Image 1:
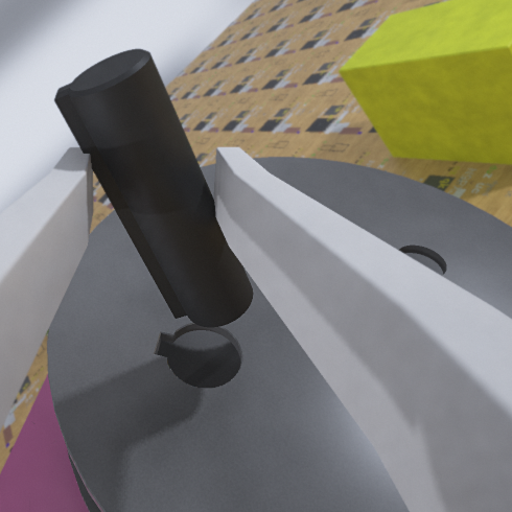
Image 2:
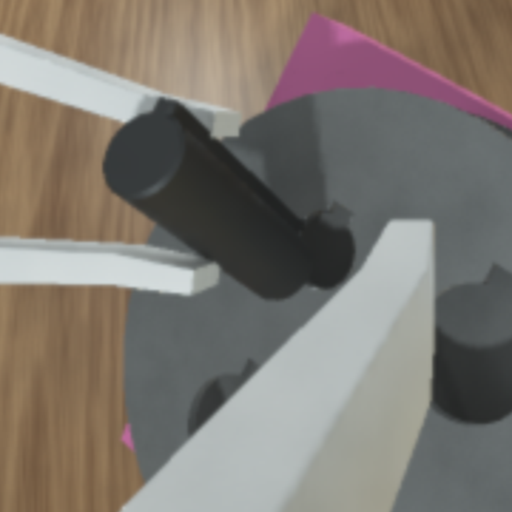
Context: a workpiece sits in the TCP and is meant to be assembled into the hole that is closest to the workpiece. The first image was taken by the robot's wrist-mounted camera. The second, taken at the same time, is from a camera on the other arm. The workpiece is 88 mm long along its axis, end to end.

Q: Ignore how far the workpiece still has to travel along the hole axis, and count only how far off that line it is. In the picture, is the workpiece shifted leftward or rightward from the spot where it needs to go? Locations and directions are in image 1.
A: It's shifted rightward.
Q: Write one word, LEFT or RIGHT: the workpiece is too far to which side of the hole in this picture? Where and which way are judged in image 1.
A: RIGHT
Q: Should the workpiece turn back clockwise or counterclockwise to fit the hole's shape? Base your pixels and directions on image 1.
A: clockwise
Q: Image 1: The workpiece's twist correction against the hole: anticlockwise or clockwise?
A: The twist correction is clockwise.
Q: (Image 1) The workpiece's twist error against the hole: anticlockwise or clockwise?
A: The twist error is anticlockwise.
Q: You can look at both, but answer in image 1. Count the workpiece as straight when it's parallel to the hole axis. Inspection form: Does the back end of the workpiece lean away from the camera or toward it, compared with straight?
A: The back end leans 3° away from the camera.
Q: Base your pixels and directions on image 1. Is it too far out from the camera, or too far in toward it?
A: Too far out from the camera, 3 mm.
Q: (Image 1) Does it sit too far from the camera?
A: Yes.
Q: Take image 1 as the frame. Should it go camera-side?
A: Yes.
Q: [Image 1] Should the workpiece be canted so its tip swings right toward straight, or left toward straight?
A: Left
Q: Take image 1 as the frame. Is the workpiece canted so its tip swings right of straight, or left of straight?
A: Right
